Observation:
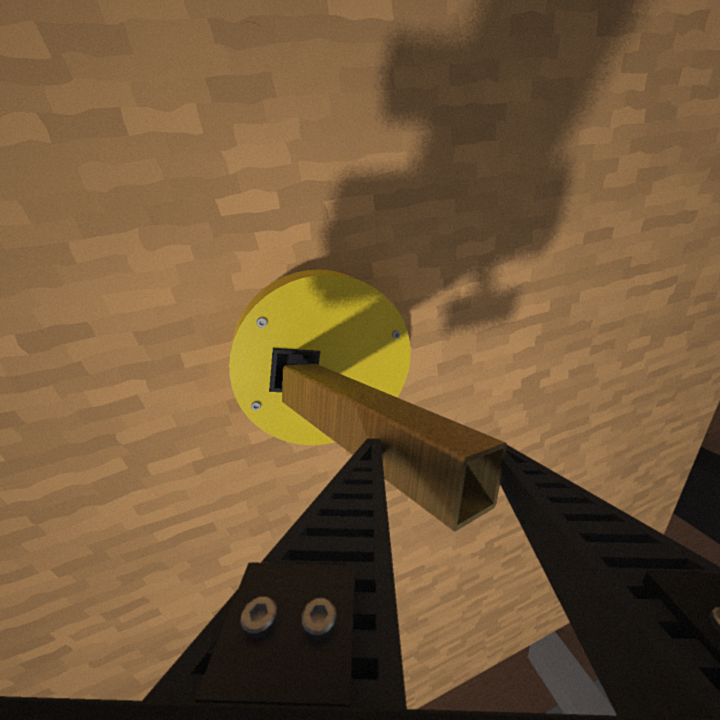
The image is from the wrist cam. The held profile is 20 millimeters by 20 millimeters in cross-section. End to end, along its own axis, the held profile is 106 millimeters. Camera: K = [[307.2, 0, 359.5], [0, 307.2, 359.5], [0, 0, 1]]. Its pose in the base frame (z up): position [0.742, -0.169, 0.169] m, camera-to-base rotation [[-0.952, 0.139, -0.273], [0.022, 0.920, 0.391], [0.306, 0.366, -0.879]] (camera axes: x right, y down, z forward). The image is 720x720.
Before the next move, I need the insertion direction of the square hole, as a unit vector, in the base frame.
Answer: [0.00, 0.00, -1.00]
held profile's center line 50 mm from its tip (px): [355, 413]
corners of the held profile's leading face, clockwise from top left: [283, 365], [318, 363], [316, 399], [281, 403]
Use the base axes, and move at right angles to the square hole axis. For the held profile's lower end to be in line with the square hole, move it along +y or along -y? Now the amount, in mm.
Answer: -y, 2.8 mm
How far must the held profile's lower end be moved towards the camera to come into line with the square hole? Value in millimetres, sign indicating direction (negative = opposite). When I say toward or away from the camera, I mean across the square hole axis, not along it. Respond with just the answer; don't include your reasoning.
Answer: 3.1
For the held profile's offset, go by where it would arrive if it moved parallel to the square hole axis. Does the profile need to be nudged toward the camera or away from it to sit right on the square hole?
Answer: Toward it
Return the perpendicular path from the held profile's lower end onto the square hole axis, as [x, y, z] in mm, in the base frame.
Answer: [1.6, -2.8, 0.0]
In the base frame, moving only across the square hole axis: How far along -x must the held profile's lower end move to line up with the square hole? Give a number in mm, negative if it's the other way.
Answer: -1.6
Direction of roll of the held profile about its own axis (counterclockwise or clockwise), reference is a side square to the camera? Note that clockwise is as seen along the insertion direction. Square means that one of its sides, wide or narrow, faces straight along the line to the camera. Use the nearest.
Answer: counterclockwise
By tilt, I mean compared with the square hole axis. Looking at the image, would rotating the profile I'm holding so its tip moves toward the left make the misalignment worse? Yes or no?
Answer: Yes
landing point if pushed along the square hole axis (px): [298, 376]
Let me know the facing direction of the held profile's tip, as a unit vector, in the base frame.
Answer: [0.32, 0.12, -0.94]
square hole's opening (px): [295, 372]
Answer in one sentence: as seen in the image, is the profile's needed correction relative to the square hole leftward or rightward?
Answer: Its needed correction is leftward.
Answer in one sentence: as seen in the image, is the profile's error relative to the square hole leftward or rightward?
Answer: Its error is rightward.
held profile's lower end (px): [300, 383]
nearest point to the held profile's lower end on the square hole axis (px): [297, 378]
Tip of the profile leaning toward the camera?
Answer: No
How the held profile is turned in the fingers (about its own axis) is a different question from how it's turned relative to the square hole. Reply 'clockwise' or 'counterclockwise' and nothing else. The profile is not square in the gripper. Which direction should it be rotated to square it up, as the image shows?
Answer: counterclockwise
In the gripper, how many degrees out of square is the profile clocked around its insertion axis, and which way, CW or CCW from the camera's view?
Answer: 6° CW
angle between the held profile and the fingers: 38°
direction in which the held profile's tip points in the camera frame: [-0.59, -0.19, 0.78]
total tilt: 20°
